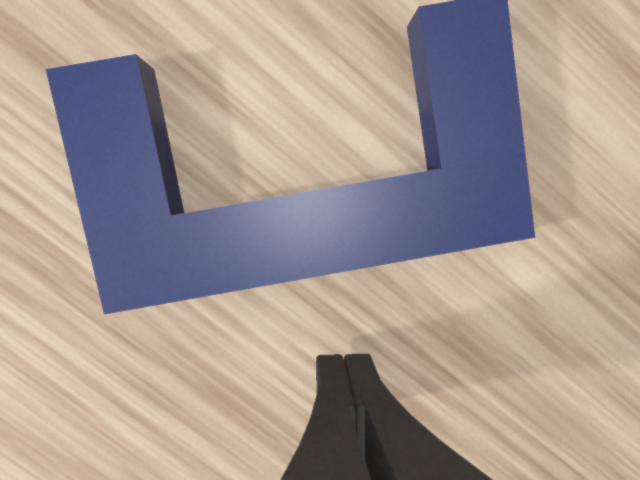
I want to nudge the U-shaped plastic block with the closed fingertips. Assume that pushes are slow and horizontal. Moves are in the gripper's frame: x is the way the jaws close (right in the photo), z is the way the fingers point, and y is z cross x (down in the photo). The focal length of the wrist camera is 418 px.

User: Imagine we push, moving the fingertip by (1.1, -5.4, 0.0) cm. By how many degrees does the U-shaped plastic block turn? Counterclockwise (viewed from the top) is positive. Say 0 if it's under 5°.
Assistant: 21
